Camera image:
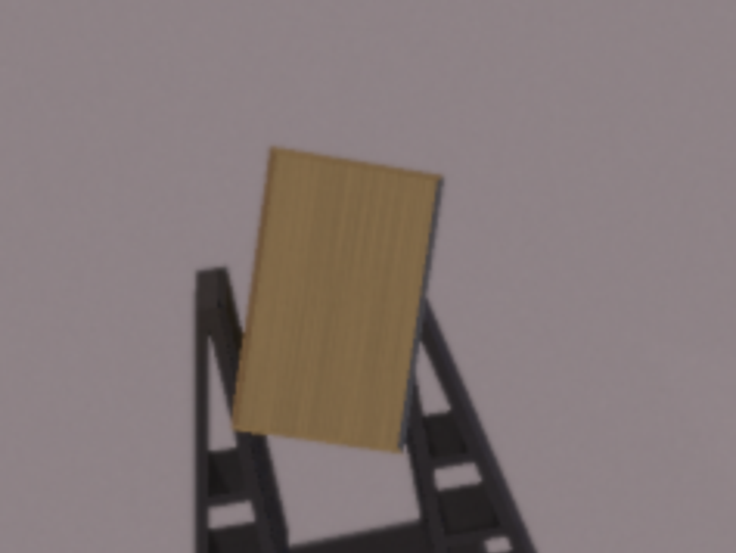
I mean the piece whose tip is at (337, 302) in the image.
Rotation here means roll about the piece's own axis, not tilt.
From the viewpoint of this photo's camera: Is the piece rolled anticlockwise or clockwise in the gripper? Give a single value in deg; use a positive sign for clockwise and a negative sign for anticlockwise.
+19

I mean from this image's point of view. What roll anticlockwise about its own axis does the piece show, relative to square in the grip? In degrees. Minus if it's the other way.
-19

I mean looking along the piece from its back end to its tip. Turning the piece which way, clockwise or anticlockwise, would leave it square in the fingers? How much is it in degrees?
19° clockwise
